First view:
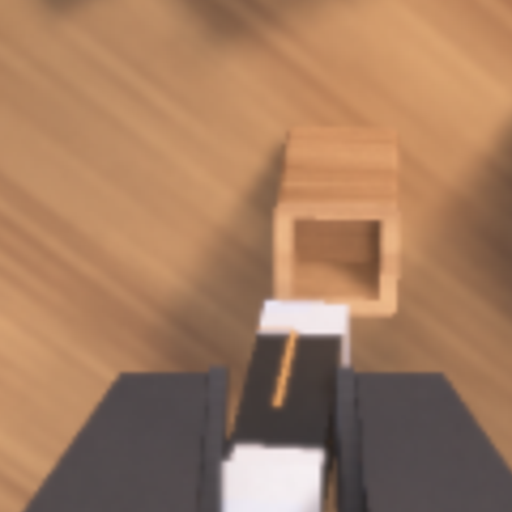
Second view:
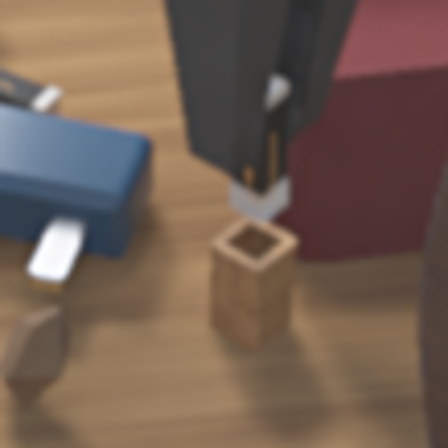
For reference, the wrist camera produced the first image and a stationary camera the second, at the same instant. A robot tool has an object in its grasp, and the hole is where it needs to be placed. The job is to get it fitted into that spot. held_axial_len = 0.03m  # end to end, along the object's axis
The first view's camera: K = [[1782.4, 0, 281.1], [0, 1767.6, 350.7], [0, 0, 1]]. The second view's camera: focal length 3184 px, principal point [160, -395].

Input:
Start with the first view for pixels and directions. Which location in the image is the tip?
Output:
[306, 339]

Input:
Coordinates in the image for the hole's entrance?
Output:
[337, 259]

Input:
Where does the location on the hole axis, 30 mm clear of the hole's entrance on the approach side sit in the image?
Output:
[328, 407]

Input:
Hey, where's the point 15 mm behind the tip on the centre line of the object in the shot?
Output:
[290, 416]

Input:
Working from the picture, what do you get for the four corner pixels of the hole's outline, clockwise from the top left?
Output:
[293, 218], [382, 220], [380, 299], [292, 297]

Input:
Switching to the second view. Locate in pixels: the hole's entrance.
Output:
[253, 241]

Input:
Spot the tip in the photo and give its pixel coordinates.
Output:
[259, 205]

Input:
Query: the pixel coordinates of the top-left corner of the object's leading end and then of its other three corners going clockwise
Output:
[231, 206], [256, 186], [287, 203], [262, 224]

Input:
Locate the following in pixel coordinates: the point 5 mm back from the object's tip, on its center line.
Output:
[258, 185]

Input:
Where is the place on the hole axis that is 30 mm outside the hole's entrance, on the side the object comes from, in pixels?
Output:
[259, 119]

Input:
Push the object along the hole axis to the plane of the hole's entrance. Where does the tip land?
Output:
[256, 254]

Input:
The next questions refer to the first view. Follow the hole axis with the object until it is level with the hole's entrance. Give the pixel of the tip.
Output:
[311, 283]

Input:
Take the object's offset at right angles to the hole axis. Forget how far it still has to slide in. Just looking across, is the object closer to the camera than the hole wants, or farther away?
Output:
farther away

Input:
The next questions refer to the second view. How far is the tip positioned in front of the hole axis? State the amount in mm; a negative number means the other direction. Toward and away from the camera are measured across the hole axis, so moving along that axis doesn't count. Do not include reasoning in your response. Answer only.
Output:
3.7
